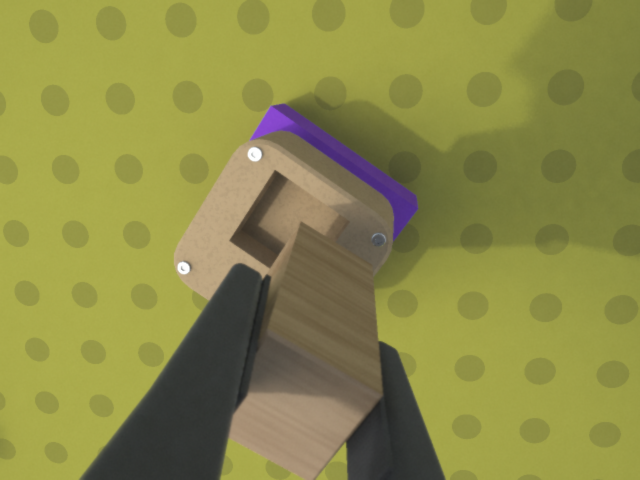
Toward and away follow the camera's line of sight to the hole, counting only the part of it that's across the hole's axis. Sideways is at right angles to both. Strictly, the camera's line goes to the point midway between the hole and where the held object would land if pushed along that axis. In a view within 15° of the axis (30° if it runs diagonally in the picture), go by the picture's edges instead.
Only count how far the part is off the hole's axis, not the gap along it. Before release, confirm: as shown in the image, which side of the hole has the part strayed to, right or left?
Right
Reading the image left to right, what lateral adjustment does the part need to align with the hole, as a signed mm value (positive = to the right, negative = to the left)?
-12 mm
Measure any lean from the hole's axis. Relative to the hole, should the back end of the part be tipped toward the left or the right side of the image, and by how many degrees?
Toward the left side, 5 degrees
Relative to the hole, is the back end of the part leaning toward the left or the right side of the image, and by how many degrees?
Toward the right side, 5 degrees
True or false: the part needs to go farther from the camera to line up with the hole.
False
